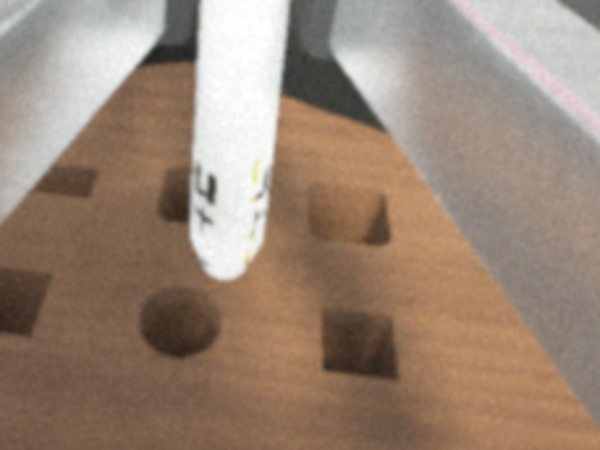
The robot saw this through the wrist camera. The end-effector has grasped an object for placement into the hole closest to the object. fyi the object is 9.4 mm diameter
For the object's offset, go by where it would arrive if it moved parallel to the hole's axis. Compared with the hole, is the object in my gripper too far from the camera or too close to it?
It's too far from the camera.
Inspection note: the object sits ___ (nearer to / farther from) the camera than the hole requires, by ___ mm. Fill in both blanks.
Farther from, 4.2 mm
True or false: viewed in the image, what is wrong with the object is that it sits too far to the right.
True
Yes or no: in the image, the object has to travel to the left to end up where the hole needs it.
Yes
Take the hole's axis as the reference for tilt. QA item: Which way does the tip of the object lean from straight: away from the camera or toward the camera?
The tip leans 7° away from the camera.
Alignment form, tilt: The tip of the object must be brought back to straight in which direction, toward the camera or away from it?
The tip must be brought back 7° toward the camera.
